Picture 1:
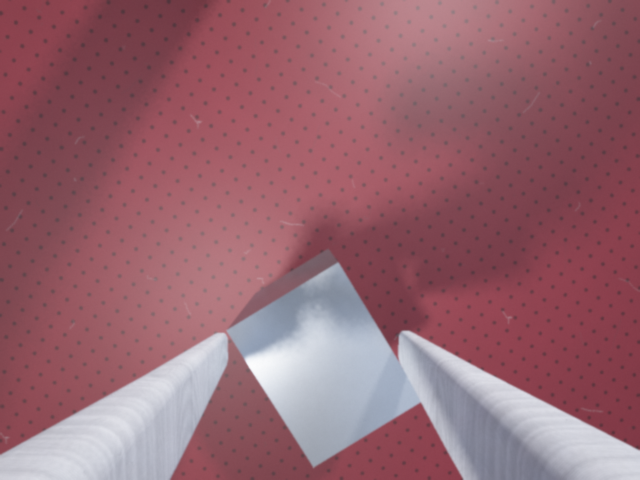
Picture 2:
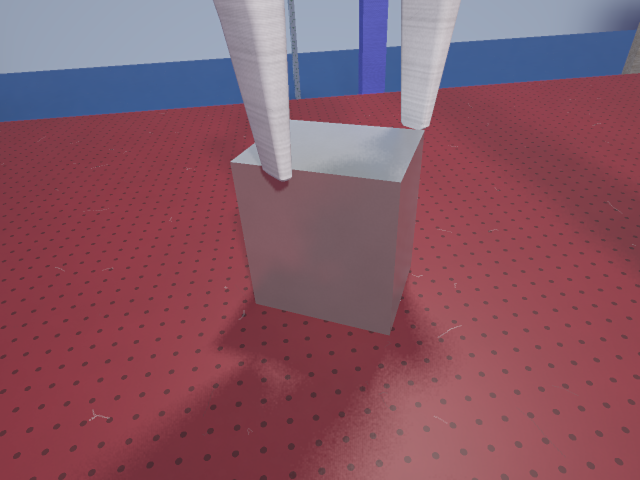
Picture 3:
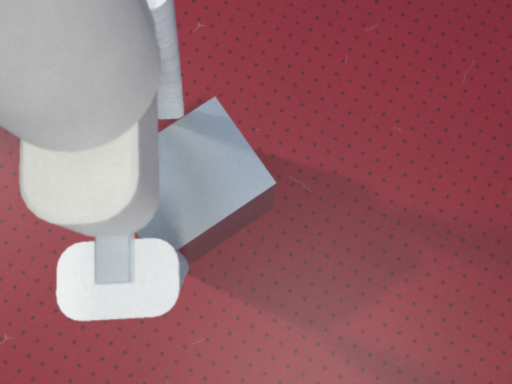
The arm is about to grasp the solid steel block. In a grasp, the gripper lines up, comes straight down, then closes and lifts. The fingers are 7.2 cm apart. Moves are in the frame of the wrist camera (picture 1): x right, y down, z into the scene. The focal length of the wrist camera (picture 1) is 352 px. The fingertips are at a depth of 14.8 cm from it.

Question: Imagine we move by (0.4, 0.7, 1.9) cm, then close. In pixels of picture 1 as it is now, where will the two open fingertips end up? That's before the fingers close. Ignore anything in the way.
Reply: (247, 351) and (399, 349)

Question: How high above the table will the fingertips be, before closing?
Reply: 5.9 cm

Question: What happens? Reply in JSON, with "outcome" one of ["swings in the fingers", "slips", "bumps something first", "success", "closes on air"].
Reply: {"outcome": "bumps something first"}
